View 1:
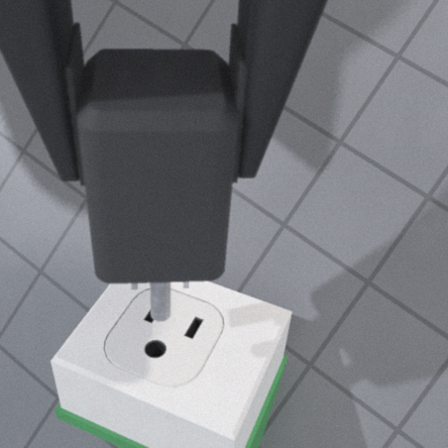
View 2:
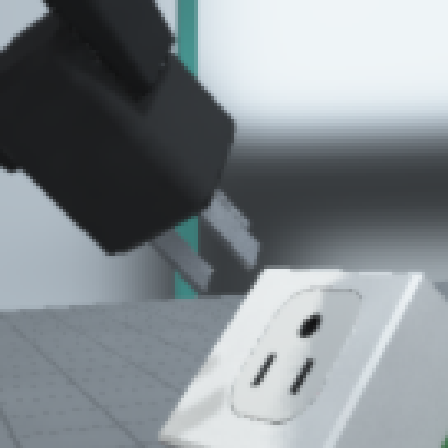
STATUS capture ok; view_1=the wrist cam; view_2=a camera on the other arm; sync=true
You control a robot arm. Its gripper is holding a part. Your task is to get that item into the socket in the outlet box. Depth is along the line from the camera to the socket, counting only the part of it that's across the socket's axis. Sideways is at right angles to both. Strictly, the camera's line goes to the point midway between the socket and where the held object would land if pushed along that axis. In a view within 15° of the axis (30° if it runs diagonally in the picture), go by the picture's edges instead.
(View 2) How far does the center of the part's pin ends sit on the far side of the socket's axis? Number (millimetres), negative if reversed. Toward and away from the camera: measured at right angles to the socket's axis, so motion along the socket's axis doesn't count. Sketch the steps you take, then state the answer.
View 2: tip at [236, 252], socket at [295, 350]
View 1: tip at [160, 296], socket at [165, 333]
Let g be the gap along the axis, d the offset away from view 2's camera, and s the offset to the right in view 2
s ≈ 4.8 mm
In view 2 it looks 21.6 mm out along the axis: 0.85 g + 0.53 d - 0.01 s = 21.6
In view 1 it looks 8.9 mm out along the axis: 0.61 g - 0.61 d - 0.51 s = 8.9
Solving: g = 22.8 mm, d = 4.2 mm
Answer: 4.2
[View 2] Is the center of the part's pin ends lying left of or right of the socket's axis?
Right
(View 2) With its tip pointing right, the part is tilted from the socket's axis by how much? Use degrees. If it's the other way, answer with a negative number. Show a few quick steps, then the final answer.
Tip at [236, 252]
50 mm back along its center line: [68, 76]
If it were straight, that would be at [69, 75]
The difference has a component of 1.0 px left
At about 5.54 px/mm, that's 1.0 / 5.54 = 0.2 mm
Its tail end leans asin(0.2 / 50) = 0° that way
Answer: 0
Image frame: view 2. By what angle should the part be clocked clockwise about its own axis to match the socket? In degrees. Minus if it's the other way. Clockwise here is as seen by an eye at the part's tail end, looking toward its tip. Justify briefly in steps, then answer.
Across its tip, its midline runs from [210, 265] to [262, 238]
Matched to the socket, that would run from [217, 252] to [256, 252]
So it's rolled about 28° counterclockwise
Answer: 28
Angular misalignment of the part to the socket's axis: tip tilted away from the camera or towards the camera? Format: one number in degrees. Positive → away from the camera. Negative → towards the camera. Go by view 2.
0
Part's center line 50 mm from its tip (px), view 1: [158, 124]
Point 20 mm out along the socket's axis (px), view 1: [164, 284]
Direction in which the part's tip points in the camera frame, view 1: [-0.05, 0.75, 0.66]
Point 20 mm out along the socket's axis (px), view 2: [234, 287]
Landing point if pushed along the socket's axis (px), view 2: [304, 324]
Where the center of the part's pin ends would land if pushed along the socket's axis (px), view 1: [161, 352]
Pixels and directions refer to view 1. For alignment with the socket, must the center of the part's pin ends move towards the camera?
No
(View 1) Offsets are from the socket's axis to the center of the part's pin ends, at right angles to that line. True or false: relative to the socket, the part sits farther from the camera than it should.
False
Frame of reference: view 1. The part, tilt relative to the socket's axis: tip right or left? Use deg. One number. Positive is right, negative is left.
0
